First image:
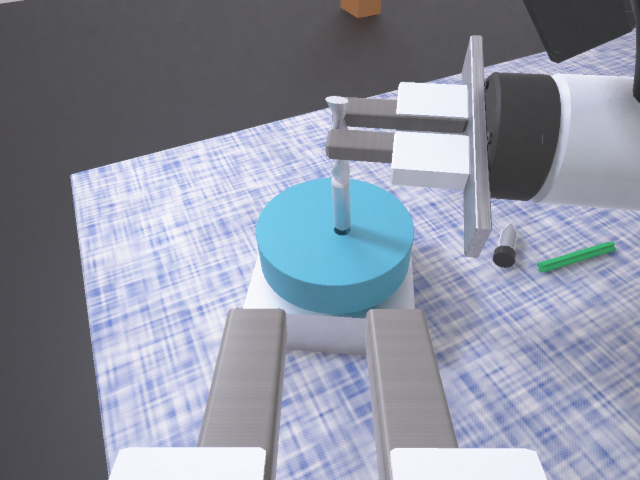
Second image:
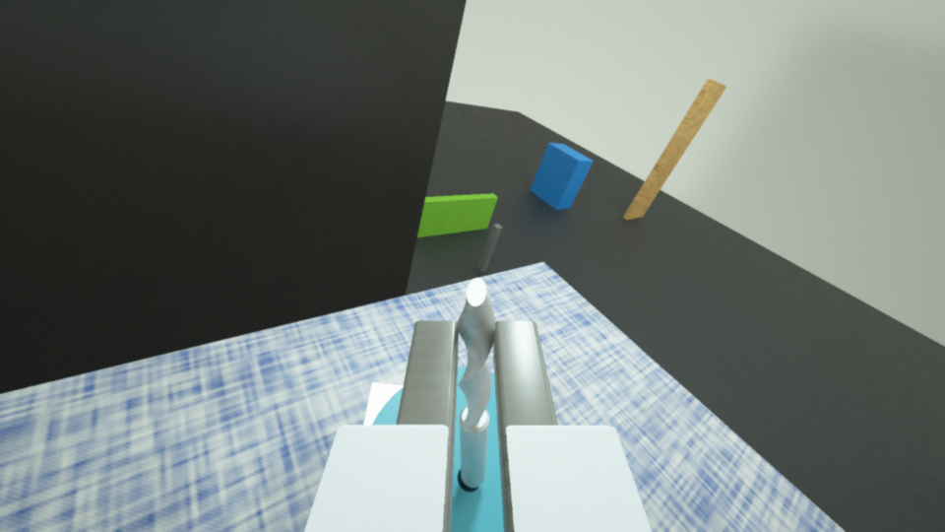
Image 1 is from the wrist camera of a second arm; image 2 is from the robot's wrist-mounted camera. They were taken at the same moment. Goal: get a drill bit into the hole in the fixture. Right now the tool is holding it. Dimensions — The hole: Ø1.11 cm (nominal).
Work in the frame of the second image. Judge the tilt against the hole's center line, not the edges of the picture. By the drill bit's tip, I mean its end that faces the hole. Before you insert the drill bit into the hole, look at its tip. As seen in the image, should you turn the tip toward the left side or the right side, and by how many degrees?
The left side, 15 degrees
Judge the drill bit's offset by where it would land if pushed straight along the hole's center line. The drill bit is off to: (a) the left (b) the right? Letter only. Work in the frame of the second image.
b
